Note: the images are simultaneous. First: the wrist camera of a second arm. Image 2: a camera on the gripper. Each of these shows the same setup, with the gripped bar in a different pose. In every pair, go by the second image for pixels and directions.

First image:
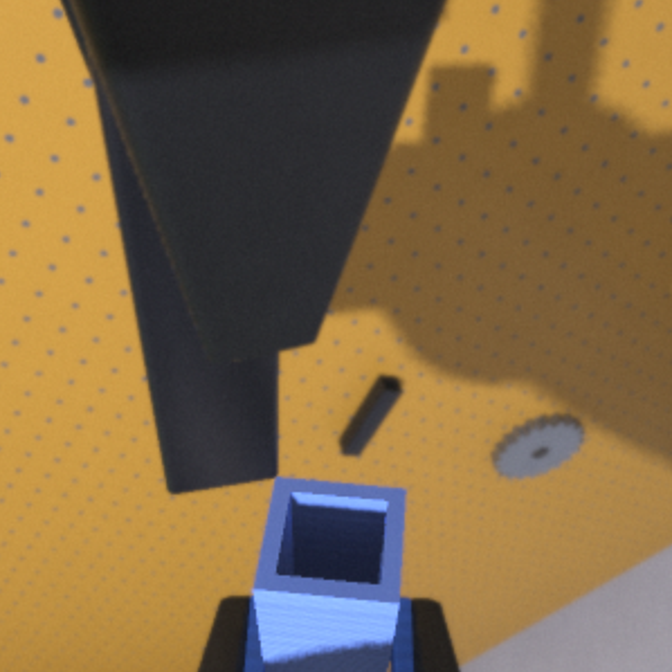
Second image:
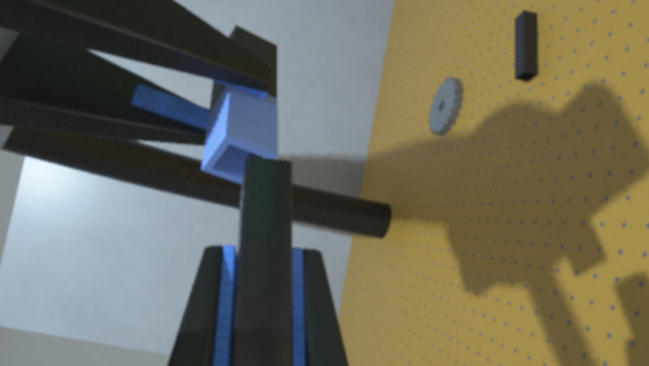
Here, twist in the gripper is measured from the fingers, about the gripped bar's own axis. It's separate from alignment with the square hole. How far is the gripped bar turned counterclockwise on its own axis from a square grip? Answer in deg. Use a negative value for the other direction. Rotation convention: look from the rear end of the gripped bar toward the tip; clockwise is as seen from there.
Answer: -7
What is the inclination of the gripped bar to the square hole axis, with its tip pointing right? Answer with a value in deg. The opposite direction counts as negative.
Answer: 1
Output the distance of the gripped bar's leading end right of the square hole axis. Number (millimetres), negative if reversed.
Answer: 6
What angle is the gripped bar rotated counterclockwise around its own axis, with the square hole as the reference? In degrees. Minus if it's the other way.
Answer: 21
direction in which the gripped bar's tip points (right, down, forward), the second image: [0.03, -0.82, 0.58]

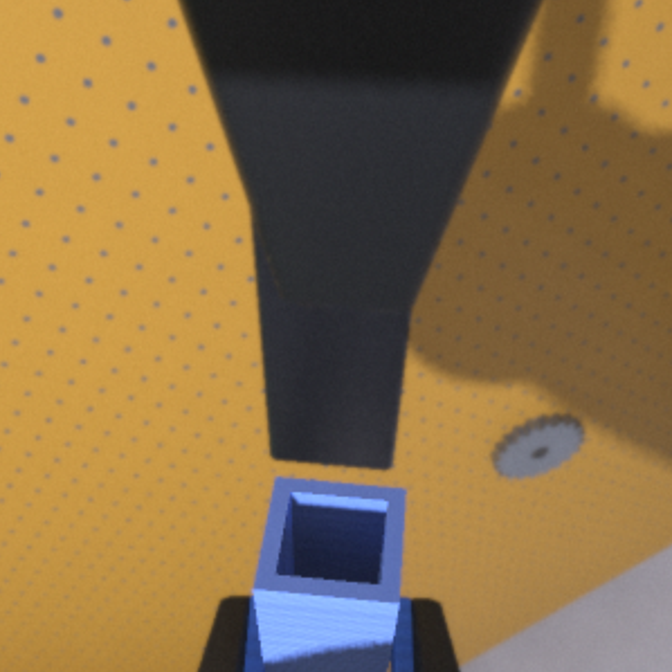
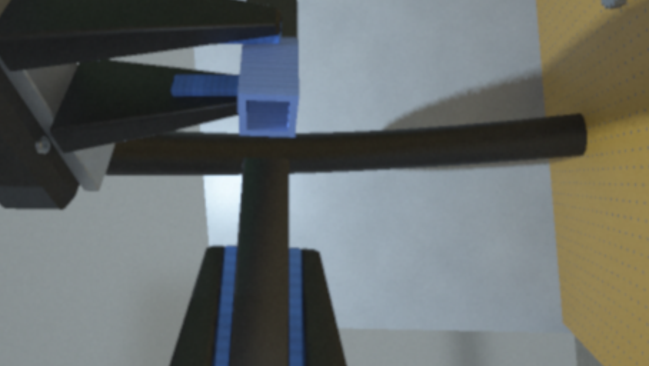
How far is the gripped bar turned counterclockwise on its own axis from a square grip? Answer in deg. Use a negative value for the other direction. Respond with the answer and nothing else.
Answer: 0
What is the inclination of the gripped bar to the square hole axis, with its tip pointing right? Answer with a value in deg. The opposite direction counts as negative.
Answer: 0
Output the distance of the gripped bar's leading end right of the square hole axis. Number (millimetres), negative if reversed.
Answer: 0
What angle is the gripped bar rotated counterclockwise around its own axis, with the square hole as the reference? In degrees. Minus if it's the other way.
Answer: 0
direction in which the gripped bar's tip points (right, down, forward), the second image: [0.03, -0.82, 0.58]

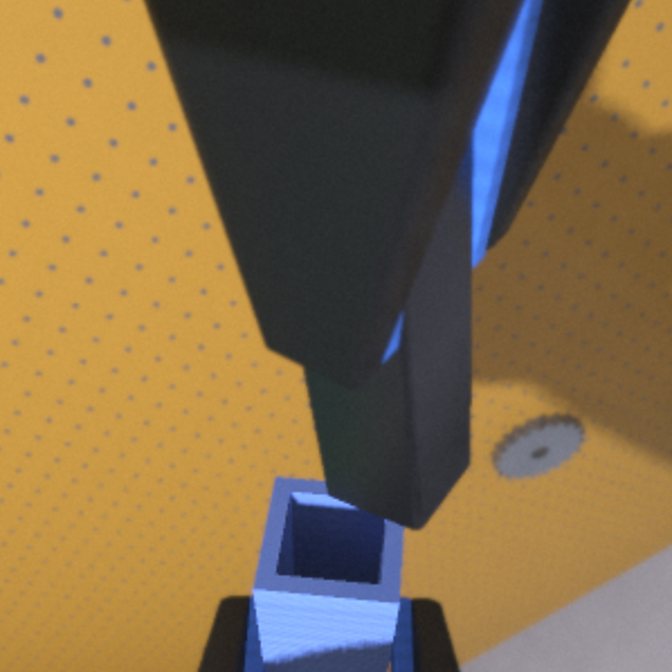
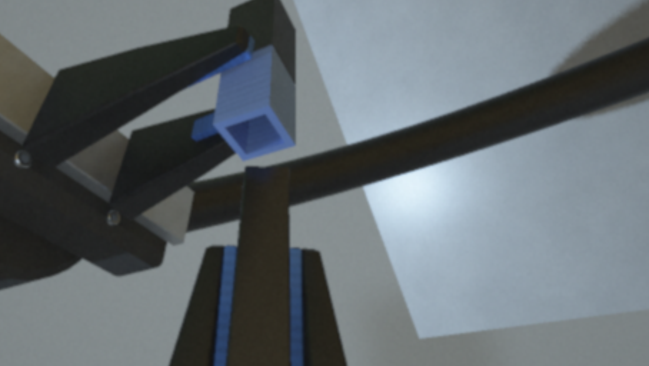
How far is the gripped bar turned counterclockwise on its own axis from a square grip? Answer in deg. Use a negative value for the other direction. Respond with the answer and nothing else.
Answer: 0
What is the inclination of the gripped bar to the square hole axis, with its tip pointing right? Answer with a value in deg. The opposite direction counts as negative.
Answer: 0
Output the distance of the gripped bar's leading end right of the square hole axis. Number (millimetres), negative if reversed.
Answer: 3
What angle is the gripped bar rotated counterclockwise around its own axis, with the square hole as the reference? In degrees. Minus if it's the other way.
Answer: -28
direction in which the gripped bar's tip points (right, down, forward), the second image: [0.03, -0.68, 0.73]

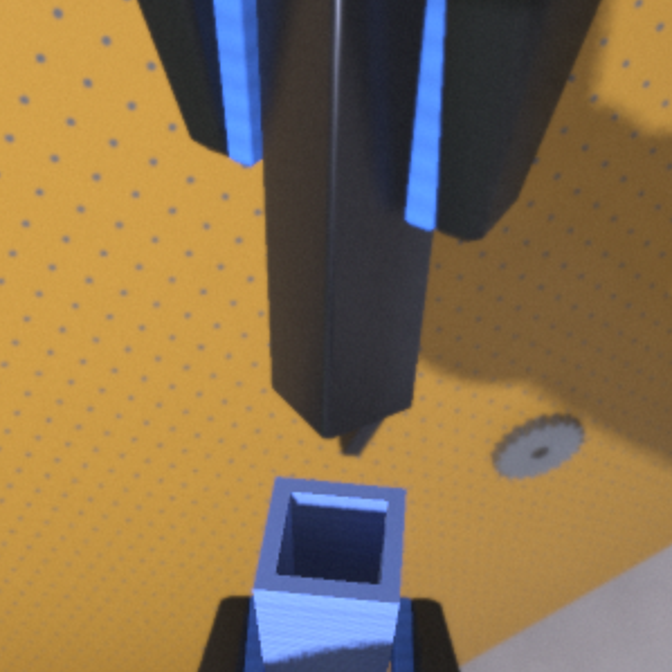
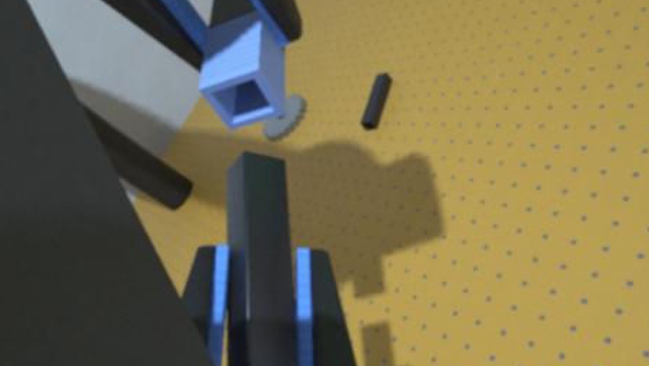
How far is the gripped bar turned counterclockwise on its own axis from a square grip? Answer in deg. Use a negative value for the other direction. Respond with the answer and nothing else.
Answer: -25
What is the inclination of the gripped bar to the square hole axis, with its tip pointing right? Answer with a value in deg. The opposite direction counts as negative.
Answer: -4
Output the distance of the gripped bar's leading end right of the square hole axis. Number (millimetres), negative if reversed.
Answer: 4
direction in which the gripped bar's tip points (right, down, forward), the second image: [-0.04, -0.88, 0.46]

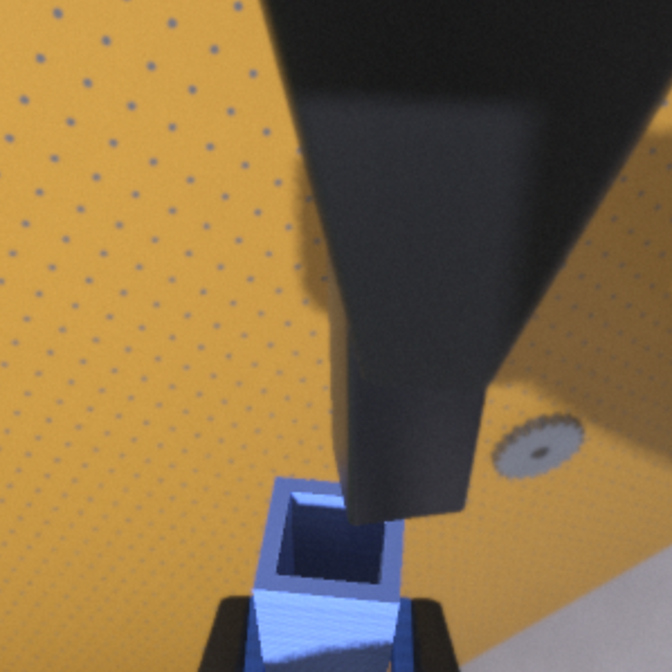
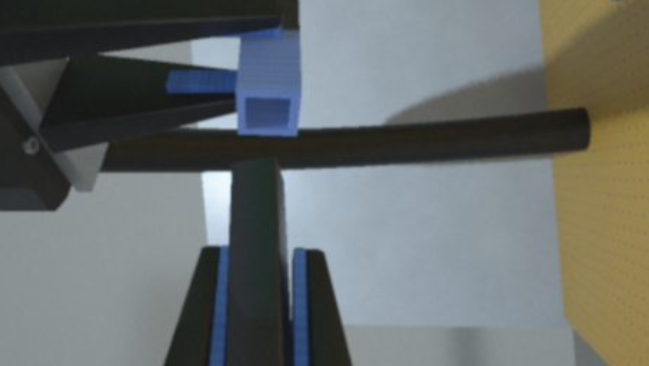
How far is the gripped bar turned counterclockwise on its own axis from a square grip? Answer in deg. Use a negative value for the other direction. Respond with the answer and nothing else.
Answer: 15
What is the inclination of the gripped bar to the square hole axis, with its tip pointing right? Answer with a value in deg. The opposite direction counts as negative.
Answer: -2
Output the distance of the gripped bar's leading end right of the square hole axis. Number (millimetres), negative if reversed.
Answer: -2
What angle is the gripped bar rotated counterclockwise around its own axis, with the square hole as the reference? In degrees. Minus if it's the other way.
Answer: 15
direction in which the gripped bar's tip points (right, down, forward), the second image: [-0.02, -0.80, 0.60]
